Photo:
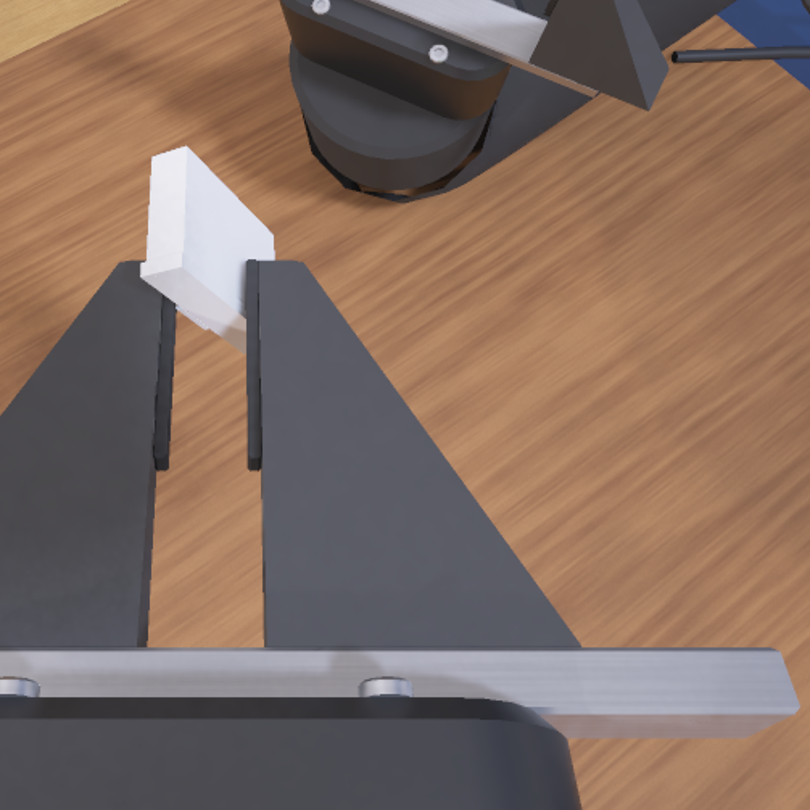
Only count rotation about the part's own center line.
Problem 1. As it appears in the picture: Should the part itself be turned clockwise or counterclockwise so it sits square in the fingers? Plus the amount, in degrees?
clockwise, 28 deg
